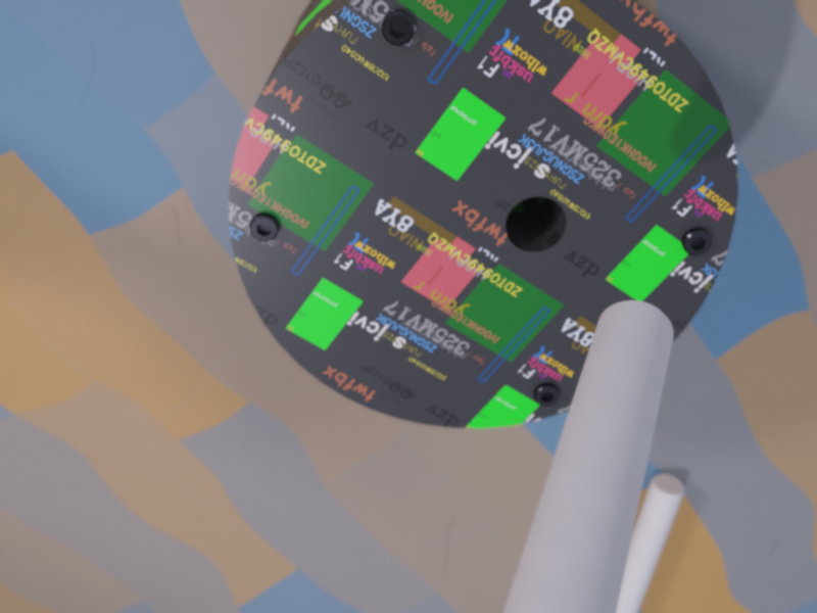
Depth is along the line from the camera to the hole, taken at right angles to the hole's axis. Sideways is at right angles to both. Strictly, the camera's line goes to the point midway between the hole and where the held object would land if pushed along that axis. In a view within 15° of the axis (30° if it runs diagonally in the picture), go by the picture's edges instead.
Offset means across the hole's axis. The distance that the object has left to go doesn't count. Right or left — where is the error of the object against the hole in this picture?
Right
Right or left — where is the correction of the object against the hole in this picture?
Left
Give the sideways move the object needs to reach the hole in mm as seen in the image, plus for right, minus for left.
-10.2 mm
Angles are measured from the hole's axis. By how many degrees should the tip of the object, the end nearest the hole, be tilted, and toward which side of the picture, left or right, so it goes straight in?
22° to the left
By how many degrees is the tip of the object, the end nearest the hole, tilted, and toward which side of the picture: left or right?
22° to the right
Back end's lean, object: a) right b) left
b
